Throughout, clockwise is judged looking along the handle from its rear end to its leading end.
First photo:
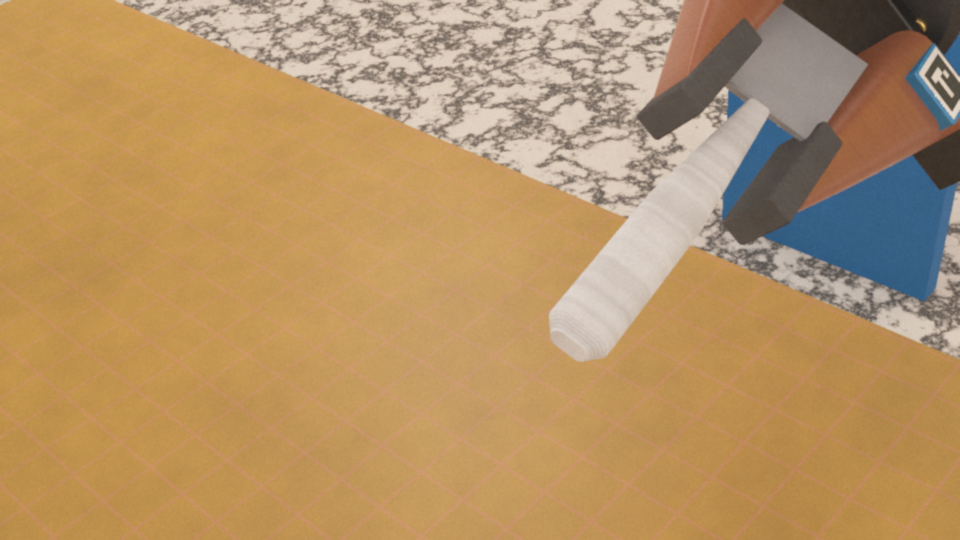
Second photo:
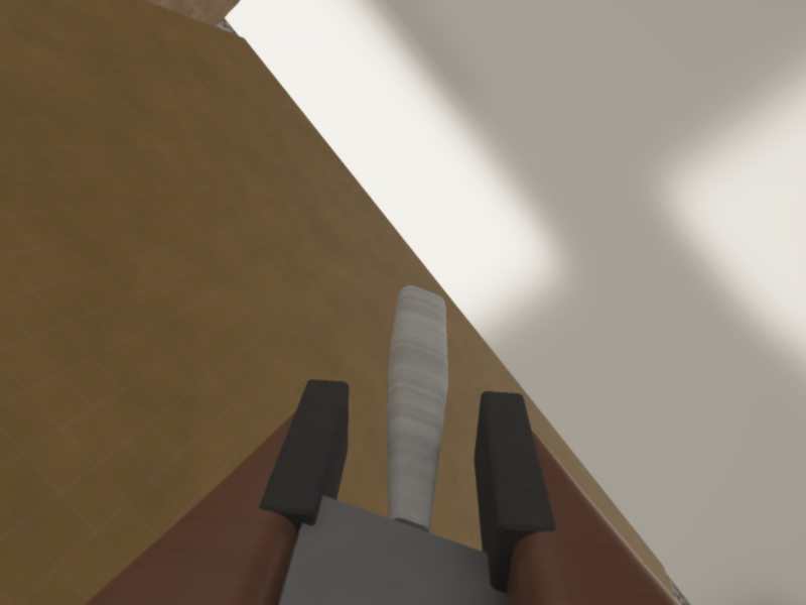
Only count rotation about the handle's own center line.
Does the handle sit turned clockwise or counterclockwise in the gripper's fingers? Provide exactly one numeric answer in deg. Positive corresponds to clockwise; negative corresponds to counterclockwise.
+18.9
